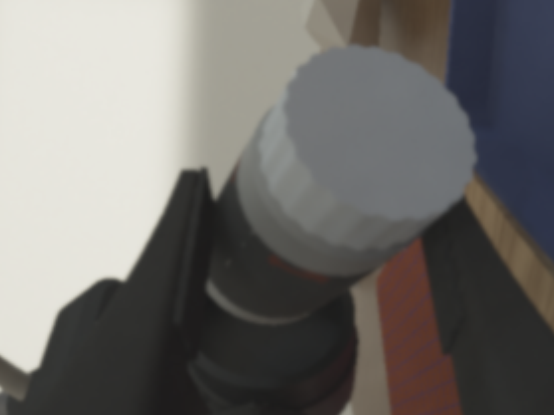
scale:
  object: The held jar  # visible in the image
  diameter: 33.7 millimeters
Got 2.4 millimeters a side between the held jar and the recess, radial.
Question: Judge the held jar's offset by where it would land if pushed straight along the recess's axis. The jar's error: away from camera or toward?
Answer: Away from the camera.
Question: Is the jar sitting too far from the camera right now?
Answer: Yes
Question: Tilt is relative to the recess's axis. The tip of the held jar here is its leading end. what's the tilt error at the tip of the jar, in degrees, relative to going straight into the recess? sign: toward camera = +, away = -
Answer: -16°
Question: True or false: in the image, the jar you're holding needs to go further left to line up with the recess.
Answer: True
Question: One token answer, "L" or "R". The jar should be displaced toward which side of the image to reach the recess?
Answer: L
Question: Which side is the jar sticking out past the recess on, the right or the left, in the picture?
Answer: right
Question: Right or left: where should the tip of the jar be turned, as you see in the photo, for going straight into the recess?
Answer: right
